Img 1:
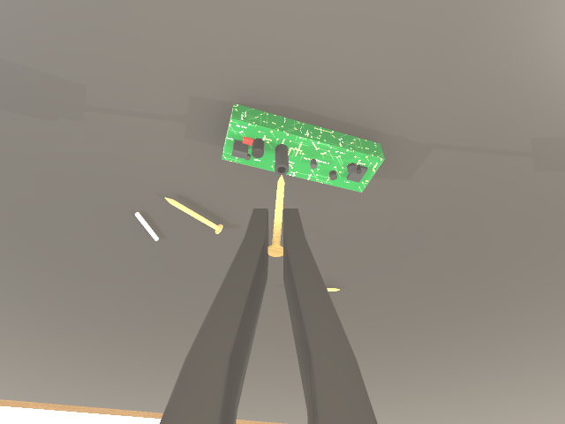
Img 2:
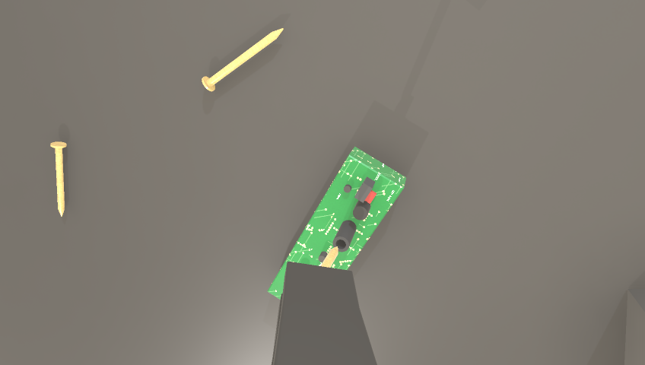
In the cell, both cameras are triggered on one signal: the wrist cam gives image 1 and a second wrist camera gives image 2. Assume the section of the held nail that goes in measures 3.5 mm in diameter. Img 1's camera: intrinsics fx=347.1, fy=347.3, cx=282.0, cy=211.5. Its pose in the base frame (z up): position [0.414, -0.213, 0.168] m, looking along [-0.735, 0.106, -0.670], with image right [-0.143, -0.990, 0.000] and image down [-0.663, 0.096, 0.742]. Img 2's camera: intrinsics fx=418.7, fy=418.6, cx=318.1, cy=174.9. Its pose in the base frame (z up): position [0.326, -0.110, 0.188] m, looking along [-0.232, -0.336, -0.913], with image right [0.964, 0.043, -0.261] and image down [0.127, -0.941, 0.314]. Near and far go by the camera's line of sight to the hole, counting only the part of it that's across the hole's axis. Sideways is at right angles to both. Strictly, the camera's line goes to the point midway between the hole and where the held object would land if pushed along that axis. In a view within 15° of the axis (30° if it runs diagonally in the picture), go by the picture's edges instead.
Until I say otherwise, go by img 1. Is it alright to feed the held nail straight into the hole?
No. Tilt the held nail's rear end 3° right and 2° toward the camera, pivoting on its leading end. Move the held nail 0.9 mm toward the camera. Then guide it straight in.
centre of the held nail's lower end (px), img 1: (281, 175)
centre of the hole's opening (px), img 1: (281, 170)
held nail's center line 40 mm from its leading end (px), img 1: (276, 239)
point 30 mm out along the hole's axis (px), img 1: (281, 213)
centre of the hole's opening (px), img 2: (340, 244)
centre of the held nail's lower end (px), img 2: (337, 246)
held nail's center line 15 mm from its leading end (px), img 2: (327, 263)
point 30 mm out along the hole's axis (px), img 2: (323, 283)
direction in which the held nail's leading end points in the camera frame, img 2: [0.29, -0.25, 0.92]
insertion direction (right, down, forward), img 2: [0.26, -0.31, 0.91]
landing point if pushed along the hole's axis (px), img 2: (338, 243)
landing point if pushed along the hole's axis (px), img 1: (281, 171)
